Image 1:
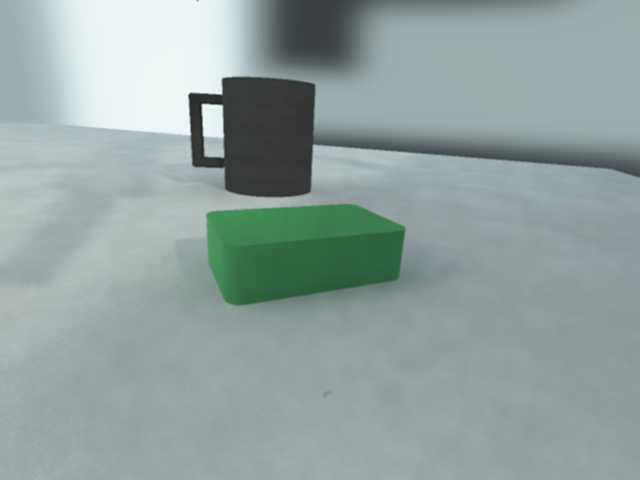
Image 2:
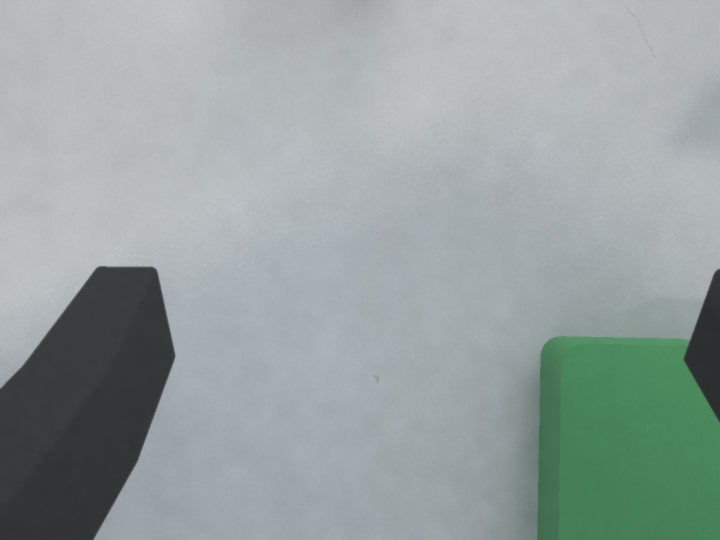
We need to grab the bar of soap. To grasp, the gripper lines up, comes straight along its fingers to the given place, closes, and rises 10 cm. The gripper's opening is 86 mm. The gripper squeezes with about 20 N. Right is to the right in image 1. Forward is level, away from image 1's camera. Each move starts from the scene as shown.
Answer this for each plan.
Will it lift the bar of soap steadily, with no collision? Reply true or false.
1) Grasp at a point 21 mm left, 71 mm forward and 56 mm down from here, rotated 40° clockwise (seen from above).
false
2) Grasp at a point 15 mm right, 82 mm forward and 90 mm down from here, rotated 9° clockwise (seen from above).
true
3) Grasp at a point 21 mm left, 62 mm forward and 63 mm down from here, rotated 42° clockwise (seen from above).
false
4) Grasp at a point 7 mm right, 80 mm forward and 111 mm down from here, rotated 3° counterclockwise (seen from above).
false
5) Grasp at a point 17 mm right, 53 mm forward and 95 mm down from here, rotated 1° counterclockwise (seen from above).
false
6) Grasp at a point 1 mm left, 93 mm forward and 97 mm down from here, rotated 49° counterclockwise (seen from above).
false
